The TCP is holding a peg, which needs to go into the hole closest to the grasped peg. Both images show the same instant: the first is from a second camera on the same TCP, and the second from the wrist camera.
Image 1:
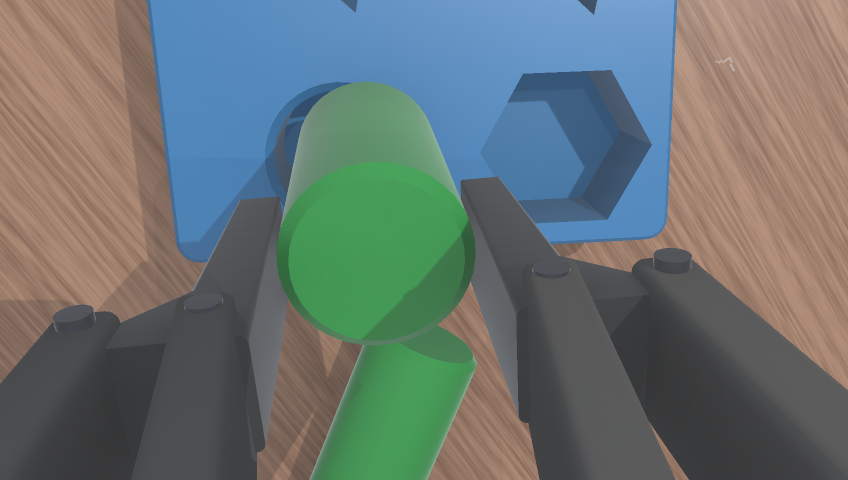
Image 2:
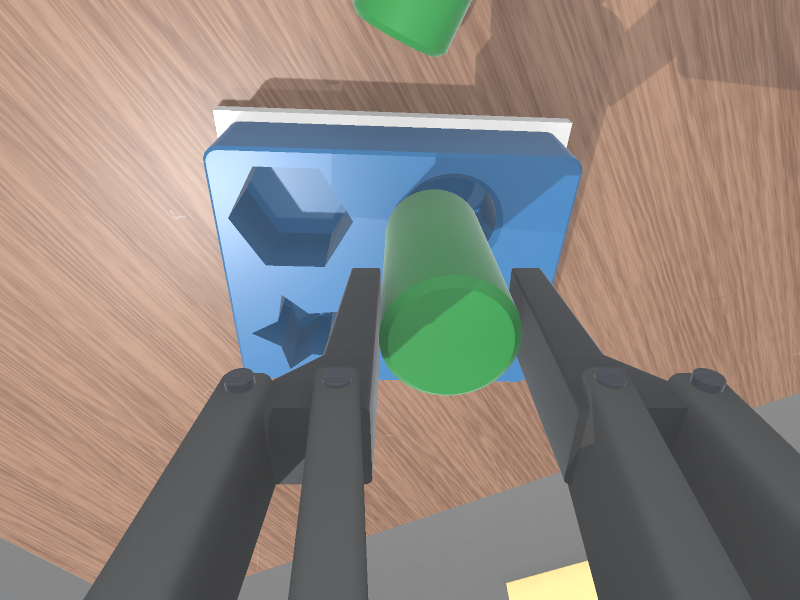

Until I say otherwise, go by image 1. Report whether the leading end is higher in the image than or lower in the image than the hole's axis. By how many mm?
3.0 mm higher
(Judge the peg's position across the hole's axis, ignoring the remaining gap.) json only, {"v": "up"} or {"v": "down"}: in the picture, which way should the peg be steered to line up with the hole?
{"v": "down"}
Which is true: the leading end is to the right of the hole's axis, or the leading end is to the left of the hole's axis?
right
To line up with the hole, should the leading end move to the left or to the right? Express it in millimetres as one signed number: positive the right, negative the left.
-6.0
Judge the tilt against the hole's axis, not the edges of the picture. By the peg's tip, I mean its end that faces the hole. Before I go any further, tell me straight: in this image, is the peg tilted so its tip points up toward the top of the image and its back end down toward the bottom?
Yes
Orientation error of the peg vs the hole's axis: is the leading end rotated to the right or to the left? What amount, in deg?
2 deg left
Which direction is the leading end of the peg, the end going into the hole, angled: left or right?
left
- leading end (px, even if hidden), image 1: [366, 147]
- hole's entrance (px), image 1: [341, 159]
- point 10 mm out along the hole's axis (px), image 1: [339, 166]
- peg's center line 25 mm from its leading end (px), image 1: [369, 179]
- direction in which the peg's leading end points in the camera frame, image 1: [-0.09, -0.37, 0.92]
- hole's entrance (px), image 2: [450, 224]
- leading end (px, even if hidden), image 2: [432, 233]
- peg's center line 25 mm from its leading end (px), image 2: [437, 263]
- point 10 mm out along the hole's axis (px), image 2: [453, 238]
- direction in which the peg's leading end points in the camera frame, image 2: [0.00, -0.47, 0.88]
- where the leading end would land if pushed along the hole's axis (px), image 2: [431, 231]
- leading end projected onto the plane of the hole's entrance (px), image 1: [366, 146]
